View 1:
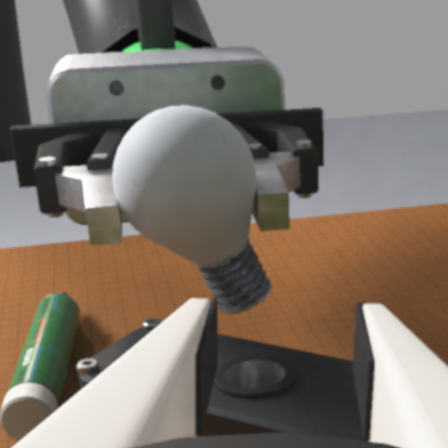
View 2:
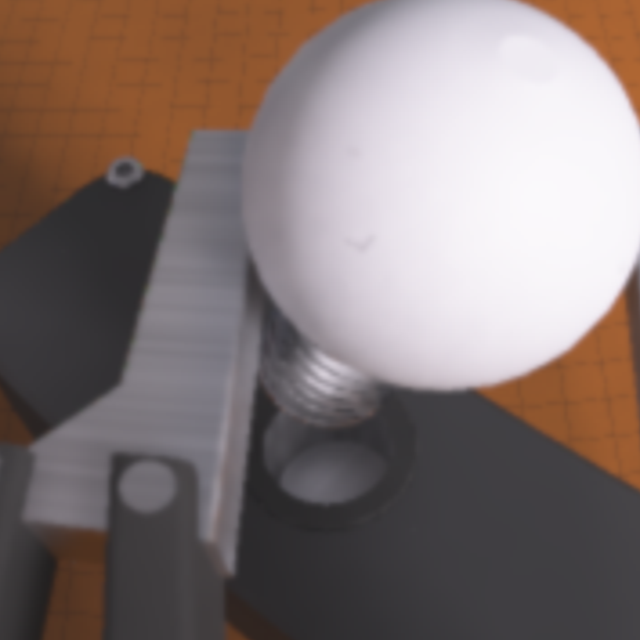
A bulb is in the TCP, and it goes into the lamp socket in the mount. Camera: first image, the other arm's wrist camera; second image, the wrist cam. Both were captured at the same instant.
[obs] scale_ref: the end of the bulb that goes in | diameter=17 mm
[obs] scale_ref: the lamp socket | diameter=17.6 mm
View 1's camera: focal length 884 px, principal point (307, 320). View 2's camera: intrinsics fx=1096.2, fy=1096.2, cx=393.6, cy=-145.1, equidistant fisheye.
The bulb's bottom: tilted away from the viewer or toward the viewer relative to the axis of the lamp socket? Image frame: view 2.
away

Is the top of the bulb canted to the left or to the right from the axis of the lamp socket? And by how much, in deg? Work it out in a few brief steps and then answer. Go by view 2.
Bottom at (322, 368)
50 mm back along its center line: (492, 117)
If it were straight, that would be at (273, 87)
The difference has a component of 210.3 px to the right
At about 11.6 px/mm, that's 210.3 / 11.6 = 18.1 mm
Its top leans asin(18.1 / 50) = 21° that way, so its bottom points to the left
=> 21° right
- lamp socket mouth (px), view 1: (255, 373)
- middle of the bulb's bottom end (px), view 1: (246, 298)
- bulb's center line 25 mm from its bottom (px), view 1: (208, 223)
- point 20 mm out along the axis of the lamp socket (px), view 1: (252, 311)
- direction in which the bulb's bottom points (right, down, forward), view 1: [0.39, 0.81, 0.44]
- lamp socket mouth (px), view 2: (327, 446)
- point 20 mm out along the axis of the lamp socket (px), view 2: (314, 380)
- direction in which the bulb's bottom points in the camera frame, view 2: [-0.34, 0.76, 0.55]
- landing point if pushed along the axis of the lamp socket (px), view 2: (337, 448)
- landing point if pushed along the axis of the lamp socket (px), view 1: (250, 373)

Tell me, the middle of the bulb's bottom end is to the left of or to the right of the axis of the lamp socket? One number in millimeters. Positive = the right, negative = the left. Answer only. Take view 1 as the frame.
-1.4

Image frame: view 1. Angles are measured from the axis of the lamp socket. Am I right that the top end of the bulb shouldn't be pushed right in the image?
No

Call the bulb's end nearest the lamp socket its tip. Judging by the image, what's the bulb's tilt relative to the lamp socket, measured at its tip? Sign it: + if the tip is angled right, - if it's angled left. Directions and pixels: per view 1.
22°
